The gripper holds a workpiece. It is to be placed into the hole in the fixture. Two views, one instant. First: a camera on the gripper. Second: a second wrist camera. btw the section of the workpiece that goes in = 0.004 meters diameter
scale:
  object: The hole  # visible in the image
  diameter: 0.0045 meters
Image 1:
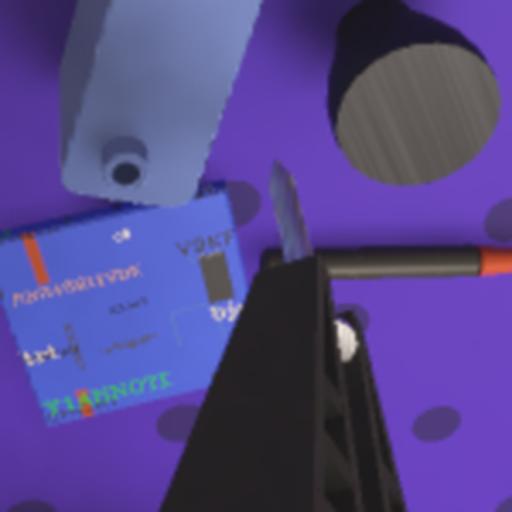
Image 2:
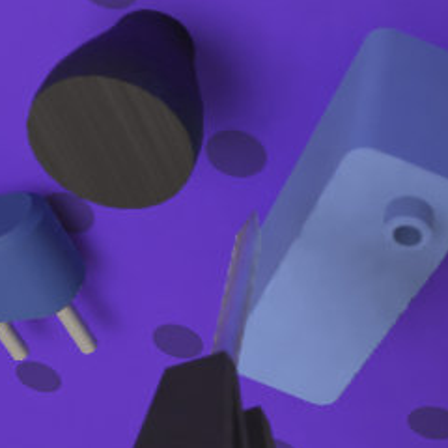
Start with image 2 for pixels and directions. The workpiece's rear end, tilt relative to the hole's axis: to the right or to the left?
right

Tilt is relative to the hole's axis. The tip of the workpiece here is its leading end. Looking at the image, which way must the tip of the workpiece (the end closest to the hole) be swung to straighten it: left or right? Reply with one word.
right

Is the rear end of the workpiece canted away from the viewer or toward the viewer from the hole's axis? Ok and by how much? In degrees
2.1° away
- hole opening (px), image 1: [125, 173]
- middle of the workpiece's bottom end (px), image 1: [275, 160]
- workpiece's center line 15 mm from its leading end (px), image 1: [289, 216]
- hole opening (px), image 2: [407, 235]
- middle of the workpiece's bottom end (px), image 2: [254, 211]
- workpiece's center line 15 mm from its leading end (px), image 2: [239, 283]
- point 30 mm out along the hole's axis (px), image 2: [390, 393]
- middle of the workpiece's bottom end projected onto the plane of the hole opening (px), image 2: [255, 210]
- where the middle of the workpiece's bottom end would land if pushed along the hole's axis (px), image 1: [275, 159]

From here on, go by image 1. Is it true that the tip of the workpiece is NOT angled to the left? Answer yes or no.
yes

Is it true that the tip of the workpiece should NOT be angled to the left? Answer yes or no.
no
